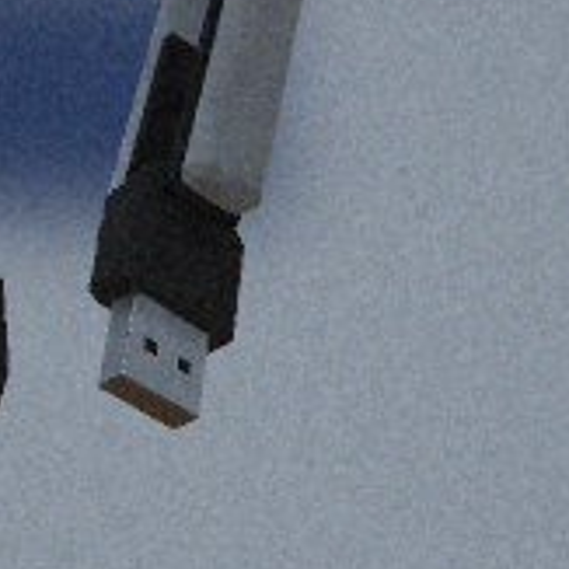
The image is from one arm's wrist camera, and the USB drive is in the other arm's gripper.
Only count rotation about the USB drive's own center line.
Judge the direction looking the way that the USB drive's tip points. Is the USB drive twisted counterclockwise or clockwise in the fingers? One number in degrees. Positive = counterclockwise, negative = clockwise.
7
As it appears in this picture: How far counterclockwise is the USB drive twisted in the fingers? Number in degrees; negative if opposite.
-7
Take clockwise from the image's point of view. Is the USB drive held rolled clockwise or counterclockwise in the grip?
Clockwise
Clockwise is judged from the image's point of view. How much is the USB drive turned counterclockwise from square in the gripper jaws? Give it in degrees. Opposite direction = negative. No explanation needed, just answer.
-7
